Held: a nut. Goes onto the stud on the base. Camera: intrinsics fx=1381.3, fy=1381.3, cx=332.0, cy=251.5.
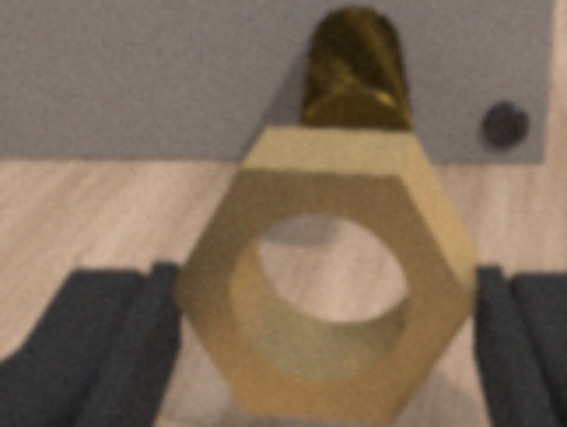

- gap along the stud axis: 30.0 mm
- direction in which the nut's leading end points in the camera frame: [0.15, -0.37, 0.92]
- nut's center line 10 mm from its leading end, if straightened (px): (337, 299)
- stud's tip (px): (355, 146)
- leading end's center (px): (339, 247)
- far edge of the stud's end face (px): (355, 200)
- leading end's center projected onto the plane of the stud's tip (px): (342, 134)
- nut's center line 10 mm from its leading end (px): (319, 298)

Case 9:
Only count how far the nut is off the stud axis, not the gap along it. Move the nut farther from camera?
Yes

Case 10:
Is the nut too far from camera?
No
